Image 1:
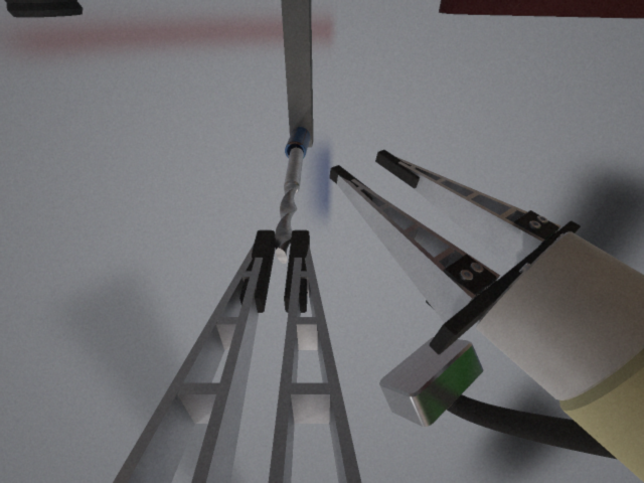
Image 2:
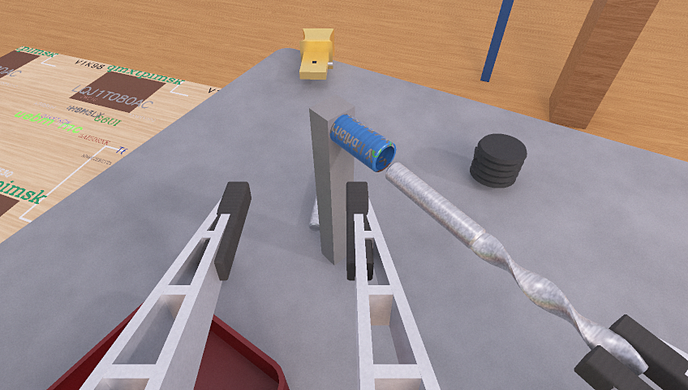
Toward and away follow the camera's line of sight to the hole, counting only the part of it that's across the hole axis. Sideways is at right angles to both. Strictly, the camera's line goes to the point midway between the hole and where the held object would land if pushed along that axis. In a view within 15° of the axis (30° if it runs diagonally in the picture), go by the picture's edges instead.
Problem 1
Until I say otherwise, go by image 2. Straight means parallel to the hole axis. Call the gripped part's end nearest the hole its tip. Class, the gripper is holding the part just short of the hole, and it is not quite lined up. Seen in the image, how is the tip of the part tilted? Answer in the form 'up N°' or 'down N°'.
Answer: up 3°
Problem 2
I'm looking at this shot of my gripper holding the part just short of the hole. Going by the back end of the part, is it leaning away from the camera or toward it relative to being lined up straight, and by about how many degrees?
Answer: Toward the camera, 3°
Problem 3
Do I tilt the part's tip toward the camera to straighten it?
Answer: Yes.
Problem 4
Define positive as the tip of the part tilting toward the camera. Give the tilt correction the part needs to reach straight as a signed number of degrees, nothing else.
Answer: 3
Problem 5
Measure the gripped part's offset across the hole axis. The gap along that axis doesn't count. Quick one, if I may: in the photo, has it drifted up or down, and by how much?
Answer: Down, 2.4 mm
